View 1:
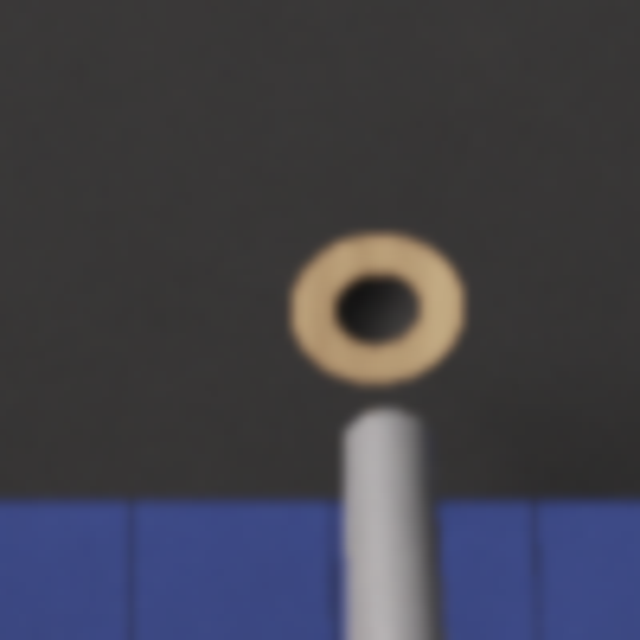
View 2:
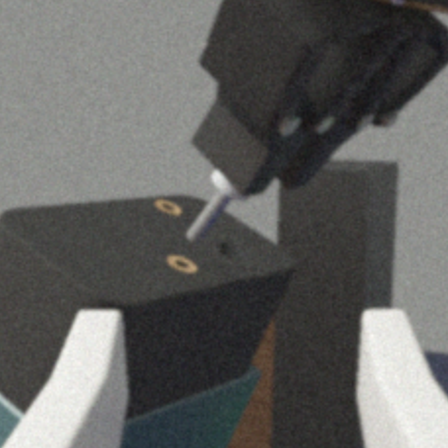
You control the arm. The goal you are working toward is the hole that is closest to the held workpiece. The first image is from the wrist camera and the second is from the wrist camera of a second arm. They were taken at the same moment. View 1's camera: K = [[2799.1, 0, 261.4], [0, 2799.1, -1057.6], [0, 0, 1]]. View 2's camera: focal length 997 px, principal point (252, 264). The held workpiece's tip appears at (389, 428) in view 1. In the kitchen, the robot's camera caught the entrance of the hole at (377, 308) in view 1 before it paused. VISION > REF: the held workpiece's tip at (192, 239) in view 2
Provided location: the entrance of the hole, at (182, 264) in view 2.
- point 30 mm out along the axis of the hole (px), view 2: (225, 159)
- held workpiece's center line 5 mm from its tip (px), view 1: (393, 540)
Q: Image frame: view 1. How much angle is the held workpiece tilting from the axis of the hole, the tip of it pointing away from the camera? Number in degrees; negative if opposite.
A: -14.4
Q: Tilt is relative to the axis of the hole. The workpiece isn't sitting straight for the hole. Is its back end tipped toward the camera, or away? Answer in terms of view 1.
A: Away
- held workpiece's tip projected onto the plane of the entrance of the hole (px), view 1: (378, 308)
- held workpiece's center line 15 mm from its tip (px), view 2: (224, 195)
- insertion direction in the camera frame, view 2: [-0.38, 0.85, 0.35]
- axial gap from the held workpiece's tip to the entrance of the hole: 7.3 mm
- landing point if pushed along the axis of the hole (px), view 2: (182, 264)
